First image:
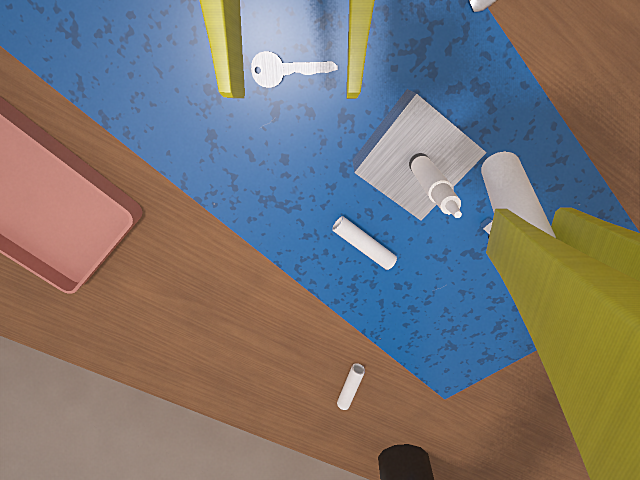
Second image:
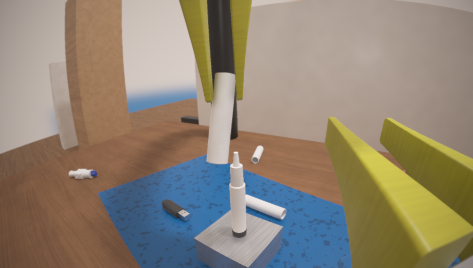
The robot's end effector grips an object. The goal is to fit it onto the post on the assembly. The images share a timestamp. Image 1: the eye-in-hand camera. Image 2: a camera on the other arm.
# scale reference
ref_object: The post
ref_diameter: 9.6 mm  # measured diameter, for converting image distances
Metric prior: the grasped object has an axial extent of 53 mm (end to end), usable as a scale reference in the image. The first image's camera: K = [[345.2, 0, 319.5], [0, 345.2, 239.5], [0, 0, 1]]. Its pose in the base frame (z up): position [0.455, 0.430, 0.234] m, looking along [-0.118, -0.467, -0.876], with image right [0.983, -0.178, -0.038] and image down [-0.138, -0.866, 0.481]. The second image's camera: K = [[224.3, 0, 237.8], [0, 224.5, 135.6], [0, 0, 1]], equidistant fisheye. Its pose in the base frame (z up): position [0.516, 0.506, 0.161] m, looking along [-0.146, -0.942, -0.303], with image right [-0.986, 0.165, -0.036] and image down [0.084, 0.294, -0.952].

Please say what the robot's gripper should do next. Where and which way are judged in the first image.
Swing the object's tail end 8° to the right and 15° toward the top of the picture, pivoting on its leading end. Shift the object 11 mm to the left and 21 mm toward the bottom of the picture. Then guide it straight on.
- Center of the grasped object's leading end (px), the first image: [500, 166]
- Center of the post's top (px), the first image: [457, 214]
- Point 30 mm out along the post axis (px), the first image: [486, 252]
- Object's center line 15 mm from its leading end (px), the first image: [509, 190]
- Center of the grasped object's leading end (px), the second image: [217, 162]
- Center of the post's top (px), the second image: [235, 152]
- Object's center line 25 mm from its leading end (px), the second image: [220, 121]
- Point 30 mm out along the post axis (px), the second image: [234, 109]
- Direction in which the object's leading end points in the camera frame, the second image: [-0.10, 0.99, 0.05]
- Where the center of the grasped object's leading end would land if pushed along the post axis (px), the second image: [217, 165]
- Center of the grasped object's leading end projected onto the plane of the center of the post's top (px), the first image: [497, 165]
